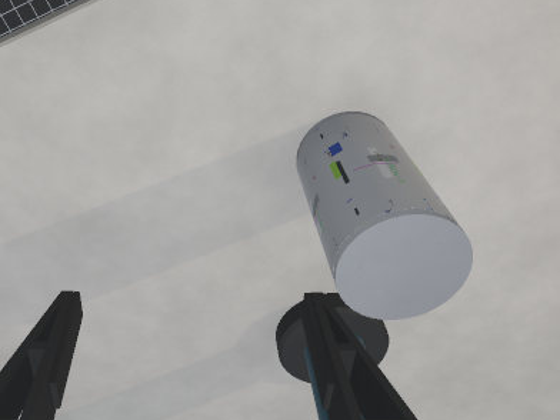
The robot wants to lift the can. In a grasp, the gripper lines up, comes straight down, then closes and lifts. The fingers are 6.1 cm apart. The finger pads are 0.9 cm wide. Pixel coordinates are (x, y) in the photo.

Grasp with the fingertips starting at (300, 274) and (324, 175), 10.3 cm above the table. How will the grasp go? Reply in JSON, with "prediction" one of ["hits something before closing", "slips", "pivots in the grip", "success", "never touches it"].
{"prediction": "never touches it"}
